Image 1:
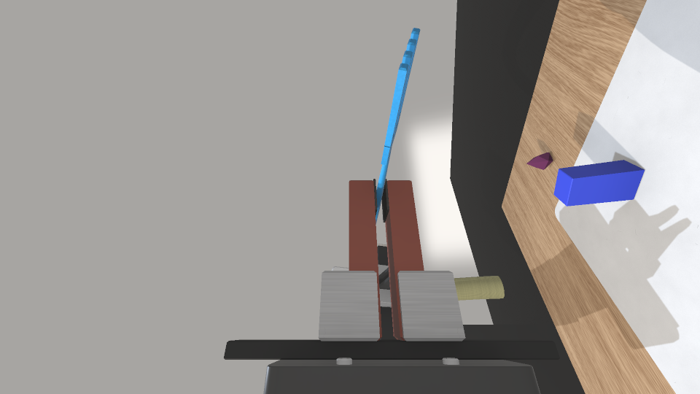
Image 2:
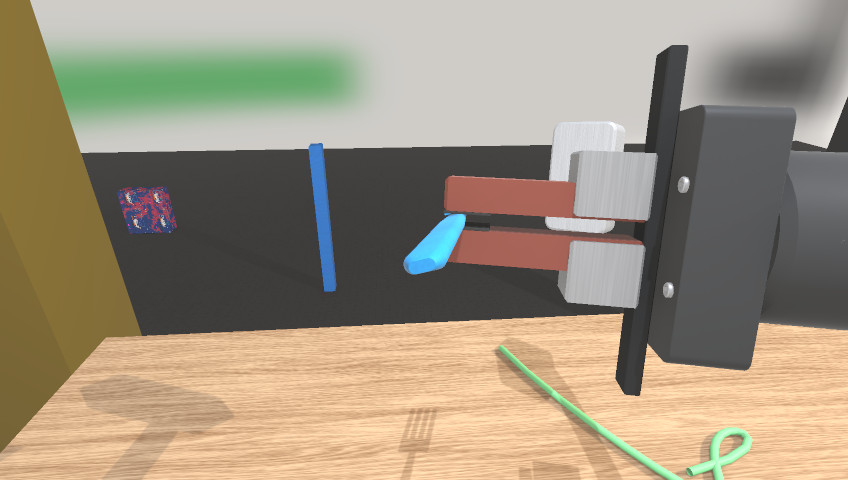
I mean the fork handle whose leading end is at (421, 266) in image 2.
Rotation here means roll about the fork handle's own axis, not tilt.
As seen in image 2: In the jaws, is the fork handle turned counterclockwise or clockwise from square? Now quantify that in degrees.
18° counterclockwise

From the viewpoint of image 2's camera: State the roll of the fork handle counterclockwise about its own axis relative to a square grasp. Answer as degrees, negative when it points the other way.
18

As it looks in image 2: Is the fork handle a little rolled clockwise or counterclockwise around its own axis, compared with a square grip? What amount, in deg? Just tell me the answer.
18° counterclockwise
